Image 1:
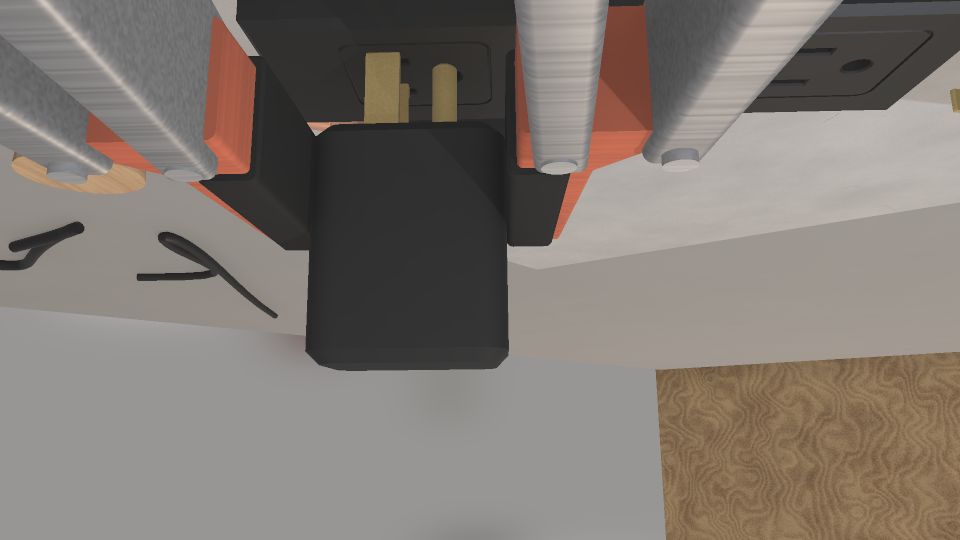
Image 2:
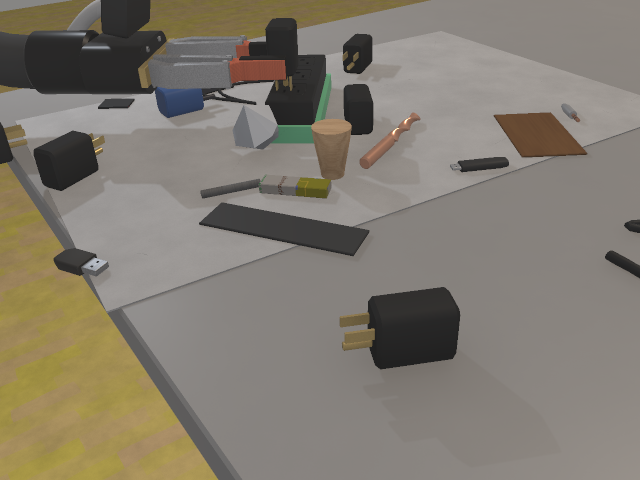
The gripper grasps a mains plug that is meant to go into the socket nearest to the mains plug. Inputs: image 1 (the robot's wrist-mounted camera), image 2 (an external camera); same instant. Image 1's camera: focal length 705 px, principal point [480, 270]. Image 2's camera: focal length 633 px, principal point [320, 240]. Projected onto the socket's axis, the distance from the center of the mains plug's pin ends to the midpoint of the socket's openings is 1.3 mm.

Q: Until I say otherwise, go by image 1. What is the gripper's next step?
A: Shift the mains plug 1.1 mm right and 5.9 mm away from the camera. Then slide it straight in.
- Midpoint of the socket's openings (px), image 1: [419, 77]
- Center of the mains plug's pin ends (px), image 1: [414, 68]
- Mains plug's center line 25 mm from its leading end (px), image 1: [413, 190]
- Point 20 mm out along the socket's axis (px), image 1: [419, 169]
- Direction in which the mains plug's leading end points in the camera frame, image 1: [-0.01, -0.98, 0.20]
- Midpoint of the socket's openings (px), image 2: [291, 88]
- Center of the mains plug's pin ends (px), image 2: [285, 87]
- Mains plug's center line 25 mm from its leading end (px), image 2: [283, 60]
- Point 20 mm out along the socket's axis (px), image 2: [290, 67]
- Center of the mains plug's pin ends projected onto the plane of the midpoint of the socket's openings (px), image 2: [285, 89]
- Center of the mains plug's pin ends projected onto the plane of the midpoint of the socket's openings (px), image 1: [414, 62]

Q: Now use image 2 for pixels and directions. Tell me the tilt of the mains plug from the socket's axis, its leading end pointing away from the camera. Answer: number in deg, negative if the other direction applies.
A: 0

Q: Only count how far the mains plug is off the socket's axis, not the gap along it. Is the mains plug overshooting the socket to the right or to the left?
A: left
